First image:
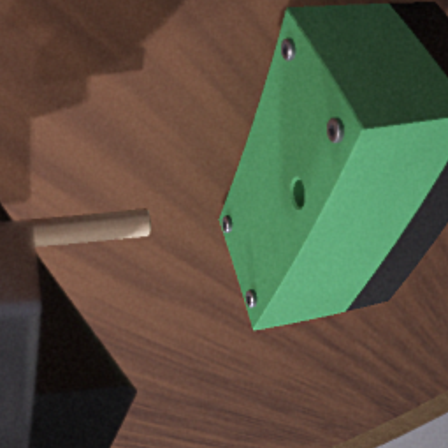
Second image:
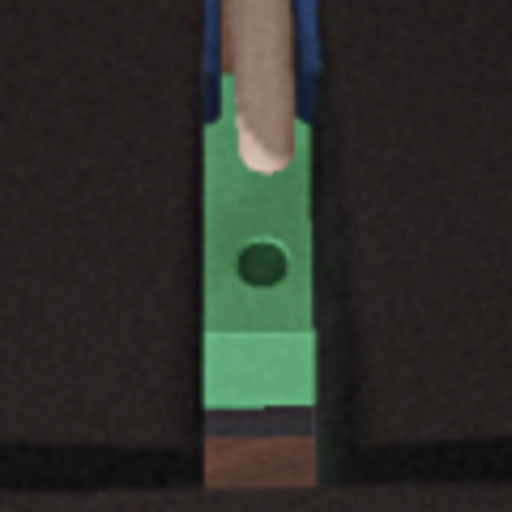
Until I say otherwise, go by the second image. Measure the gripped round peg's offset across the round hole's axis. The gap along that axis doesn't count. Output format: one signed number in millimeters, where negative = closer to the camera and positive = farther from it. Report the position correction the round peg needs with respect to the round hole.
1.8

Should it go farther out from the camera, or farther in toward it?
Farther out from the camera, 1.8 mm.

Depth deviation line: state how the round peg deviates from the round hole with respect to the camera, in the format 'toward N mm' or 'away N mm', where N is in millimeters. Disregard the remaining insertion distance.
toward 1.8 mm

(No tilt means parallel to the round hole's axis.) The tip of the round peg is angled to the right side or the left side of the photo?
It is angled to the right side.

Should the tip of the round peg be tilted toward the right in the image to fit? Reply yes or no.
no

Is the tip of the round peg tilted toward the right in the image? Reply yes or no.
yes
